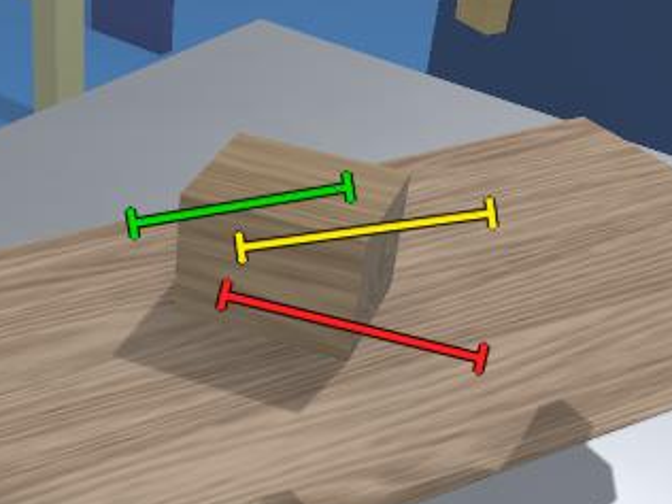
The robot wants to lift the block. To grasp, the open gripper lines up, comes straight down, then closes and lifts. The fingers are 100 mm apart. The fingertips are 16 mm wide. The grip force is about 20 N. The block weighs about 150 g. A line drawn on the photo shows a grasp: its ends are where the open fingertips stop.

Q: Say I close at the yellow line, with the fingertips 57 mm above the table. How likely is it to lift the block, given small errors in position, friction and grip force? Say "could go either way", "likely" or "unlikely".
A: unlikely
